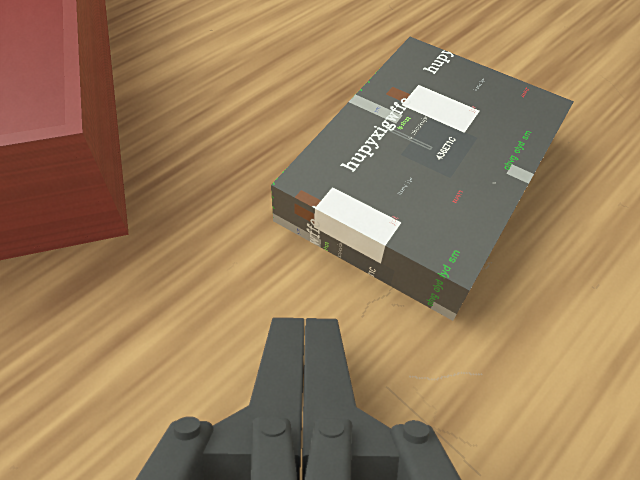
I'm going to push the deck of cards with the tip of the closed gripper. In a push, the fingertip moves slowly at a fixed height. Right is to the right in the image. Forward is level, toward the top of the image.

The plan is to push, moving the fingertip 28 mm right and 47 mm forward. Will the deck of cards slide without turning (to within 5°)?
Yes

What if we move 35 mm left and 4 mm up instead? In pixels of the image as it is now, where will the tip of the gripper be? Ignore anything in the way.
[170, 329]

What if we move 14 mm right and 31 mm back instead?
[362, 461]
